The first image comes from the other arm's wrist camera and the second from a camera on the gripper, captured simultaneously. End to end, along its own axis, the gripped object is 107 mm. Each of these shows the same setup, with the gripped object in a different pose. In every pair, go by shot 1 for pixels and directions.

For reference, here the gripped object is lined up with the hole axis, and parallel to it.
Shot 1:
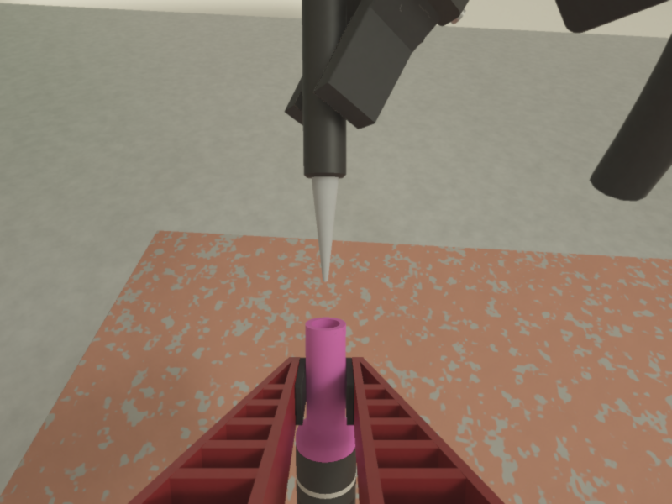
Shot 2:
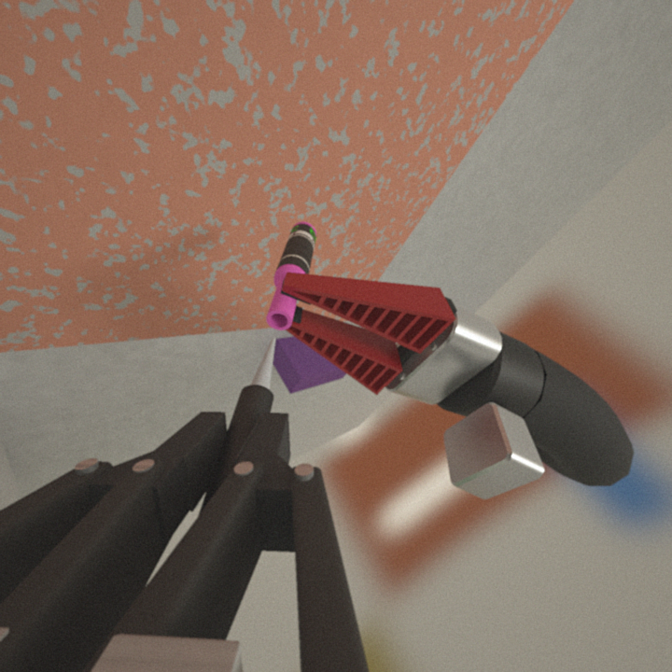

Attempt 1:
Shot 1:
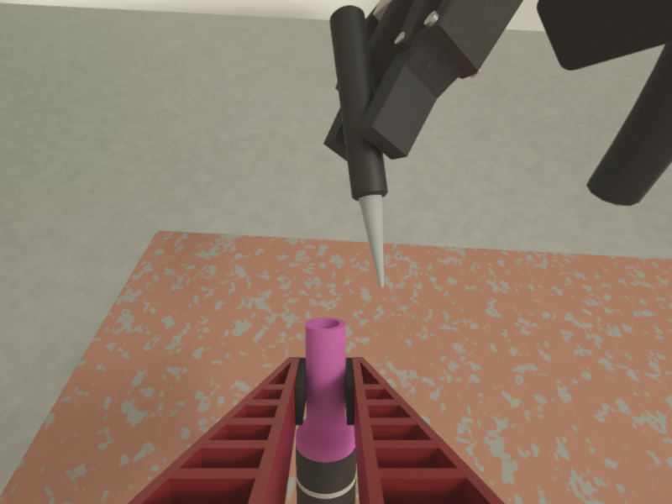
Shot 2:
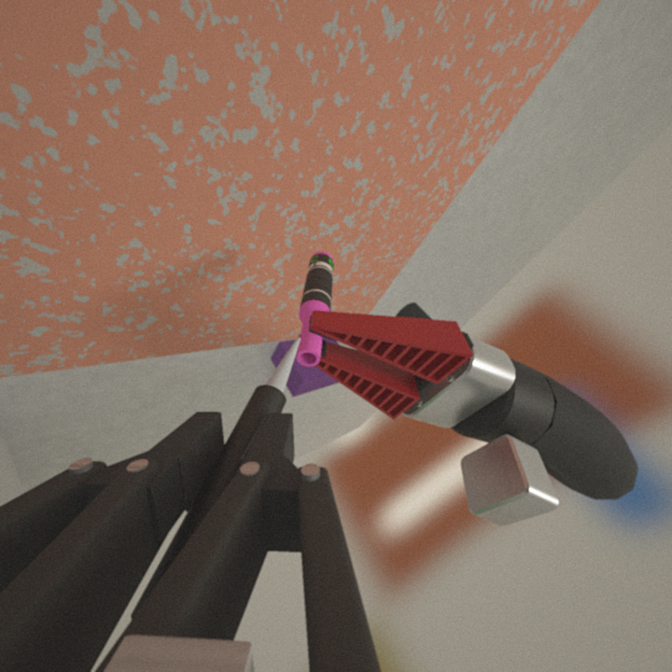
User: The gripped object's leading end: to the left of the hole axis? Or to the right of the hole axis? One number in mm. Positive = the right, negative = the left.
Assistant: 20.4

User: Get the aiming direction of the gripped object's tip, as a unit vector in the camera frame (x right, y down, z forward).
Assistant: [0.12, 0.99, -0.04]
